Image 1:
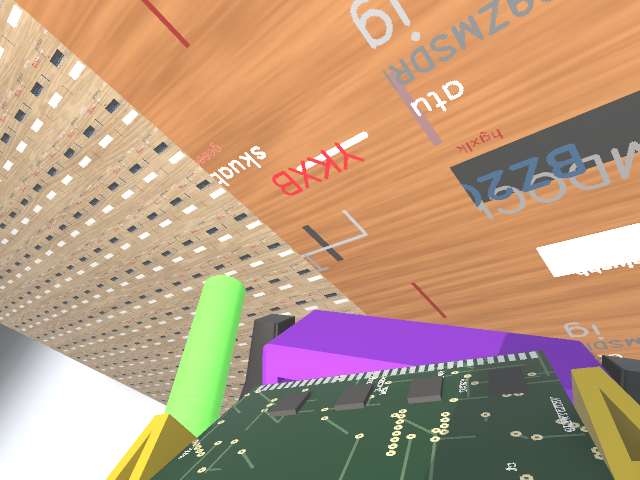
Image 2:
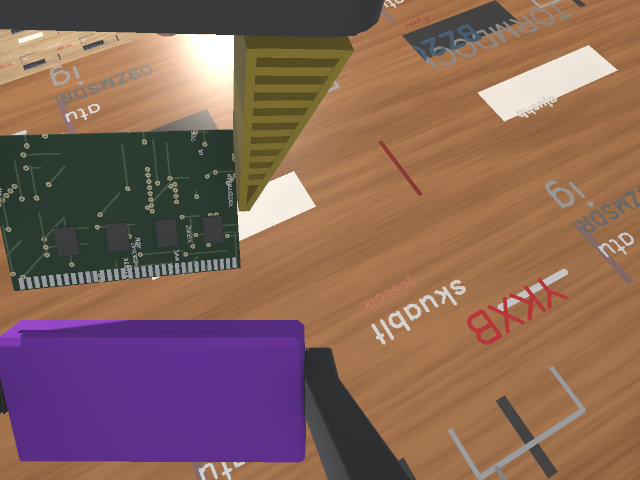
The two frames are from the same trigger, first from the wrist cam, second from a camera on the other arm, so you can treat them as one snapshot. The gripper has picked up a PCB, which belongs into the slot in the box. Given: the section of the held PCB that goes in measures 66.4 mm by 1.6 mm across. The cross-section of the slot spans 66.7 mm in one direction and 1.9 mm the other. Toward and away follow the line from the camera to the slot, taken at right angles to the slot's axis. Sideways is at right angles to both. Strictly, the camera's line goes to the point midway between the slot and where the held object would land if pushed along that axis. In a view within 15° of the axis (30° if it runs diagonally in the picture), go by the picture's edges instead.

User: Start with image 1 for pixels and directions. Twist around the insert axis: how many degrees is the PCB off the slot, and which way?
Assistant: 16.4°, counterclockwise
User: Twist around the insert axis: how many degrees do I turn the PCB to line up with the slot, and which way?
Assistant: 16.4°, clockwise
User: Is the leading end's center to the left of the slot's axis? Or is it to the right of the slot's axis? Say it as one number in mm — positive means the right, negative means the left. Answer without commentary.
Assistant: -5.3
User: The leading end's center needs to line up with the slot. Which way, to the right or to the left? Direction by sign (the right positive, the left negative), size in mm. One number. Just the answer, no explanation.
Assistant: 5.3
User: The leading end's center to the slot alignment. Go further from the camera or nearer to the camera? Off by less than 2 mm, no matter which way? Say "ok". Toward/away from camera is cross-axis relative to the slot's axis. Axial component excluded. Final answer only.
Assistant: Further
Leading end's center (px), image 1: x=383, y=373
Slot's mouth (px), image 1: x=396, y=401
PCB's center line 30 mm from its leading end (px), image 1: x=349, y=446
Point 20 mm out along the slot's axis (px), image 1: x=382, y=444
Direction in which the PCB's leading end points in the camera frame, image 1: [0.32, -0.08, 0.94]
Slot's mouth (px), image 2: x=130, y=331
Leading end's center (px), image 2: x=134, y=278
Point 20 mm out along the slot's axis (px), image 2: x=121, y=268
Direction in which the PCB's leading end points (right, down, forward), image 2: [0.00, 0.95, 0.30]
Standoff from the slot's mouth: 12.1 mm
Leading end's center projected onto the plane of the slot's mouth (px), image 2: x=138, y=313
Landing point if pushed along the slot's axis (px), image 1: x=391, y=354
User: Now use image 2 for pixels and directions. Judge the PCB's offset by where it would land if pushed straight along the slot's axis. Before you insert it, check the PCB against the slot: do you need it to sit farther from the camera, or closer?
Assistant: Closer
